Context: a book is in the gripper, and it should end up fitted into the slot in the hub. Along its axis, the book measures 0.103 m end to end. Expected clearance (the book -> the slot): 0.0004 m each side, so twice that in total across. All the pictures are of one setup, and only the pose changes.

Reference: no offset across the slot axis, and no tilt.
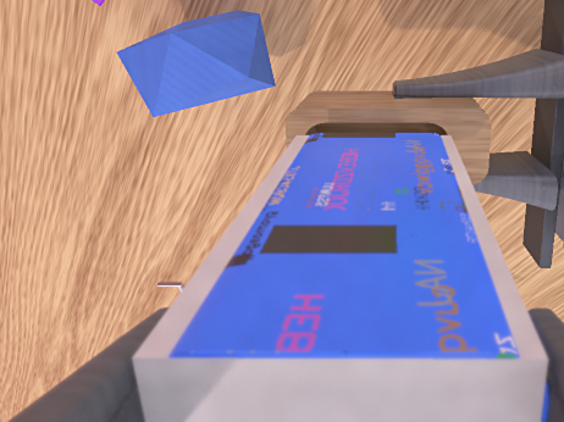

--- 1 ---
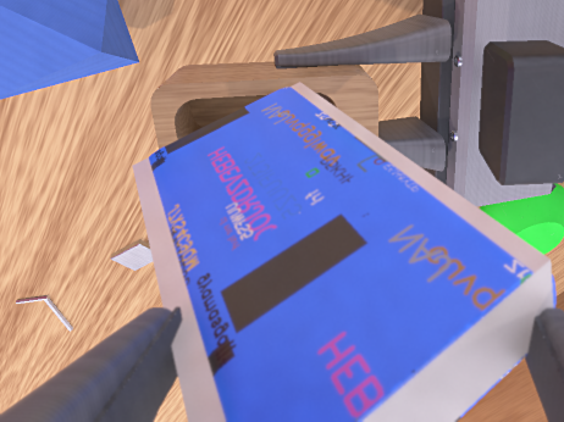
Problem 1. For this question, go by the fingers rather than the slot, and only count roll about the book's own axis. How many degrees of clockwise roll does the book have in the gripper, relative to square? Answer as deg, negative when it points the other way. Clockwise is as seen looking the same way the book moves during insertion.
-16
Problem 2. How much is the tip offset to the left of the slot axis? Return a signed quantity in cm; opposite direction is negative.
0.6
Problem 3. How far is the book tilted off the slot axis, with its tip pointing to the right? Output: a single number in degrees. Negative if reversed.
-20

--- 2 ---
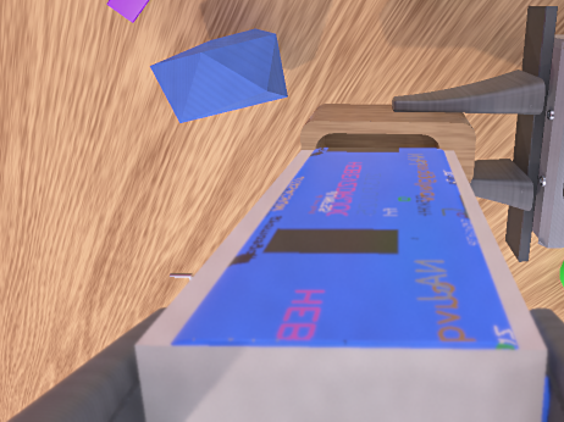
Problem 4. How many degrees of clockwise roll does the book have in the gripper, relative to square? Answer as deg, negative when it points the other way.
0
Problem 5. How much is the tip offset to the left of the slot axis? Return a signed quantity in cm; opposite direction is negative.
-0.1
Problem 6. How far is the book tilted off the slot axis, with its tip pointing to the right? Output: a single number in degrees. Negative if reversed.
1
